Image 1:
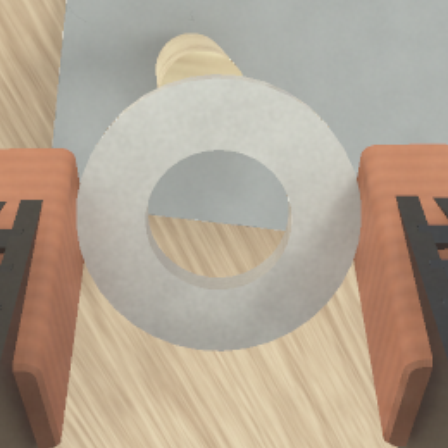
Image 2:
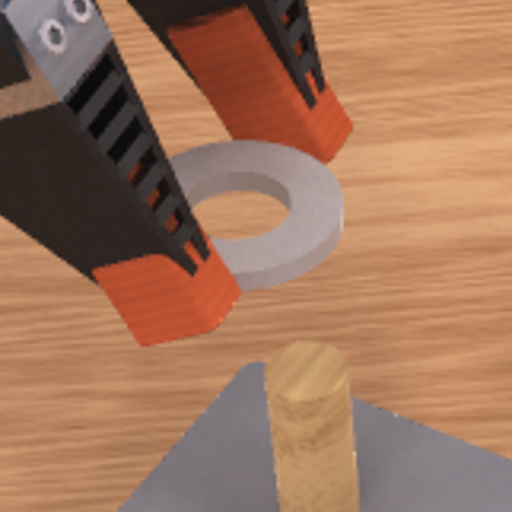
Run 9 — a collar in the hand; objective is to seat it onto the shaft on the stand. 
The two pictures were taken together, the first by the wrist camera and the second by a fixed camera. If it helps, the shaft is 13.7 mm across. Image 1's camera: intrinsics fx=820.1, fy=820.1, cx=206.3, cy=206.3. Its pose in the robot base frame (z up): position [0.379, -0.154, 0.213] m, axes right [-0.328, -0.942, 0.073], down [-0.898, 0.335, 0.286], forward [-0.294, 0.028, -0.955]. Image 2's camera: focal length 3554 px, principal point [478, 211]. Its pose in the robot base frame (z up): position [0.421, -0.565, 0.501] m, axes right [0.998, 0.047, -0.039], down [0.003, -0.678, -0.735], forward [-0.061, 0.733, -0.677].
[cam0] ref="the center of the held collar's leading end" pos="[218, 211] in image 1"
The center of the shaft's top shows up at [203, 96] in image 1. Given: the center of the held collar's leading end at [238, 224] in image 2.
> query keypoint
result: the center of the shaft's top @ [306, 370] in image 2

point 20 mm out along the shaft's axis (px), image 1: [213, 120]
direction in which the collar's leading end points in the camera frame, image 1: [0.00, -0.29, 0.96]
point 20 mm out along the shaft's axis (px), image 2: [297, 282]
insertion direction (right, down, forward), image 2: [0.04, 0.73, 0.68]
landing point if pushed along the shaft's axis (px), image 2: [253, 355]
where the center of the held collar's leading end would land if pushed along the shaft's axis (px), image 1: [202, 157]
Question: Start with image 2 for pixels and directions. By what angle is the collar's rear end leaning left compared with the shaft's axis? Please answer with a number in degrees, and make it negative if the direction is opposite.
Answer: -2
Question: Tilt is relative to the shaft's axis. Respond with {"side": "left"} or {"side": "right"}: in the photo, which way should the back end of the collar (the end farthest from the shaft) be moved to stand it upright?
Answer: {"side": "left"}
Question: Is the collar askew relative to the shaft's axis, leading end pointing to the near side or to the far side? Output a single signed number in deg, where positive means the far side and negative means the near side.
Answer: -4
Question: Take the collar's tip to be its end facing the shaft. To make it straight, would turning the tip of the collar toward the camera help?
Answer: No
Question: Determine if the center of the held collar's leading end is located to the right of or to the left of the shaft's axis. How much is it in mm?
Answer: 8.3 mm left
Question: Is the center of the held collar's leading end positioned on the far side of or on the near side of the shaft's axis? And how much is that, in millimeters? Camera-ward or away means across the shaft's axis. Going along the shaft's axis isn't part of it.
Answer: 4.8 mm to the far side
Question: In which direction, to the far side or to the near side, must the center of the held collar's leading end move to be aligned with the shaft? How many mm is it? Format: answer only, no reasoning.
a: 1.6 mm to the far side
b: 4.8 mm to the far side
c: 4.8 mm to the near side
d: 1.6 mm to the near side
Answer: c
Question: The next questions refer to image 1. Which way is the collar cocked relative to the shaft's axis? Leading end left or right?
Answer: right
